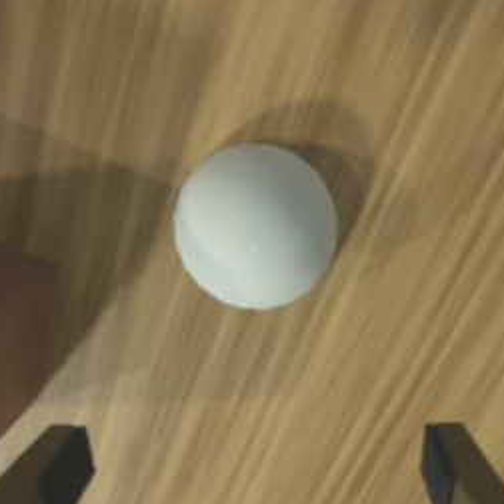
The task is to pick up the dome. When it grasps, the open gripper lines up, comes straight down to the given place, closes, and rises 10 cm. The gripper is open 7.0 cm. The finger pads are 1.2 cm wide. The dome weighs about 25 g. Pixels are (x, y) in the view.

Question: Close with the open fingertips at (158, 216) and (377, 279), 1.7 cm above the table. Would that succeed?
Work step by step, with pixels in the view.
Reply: Way in: clear.
The fingers overlap it by 1.0 cm from their tips.
They meet a corner or a slope.
That's too steep for friction to hold.
Answer: No.
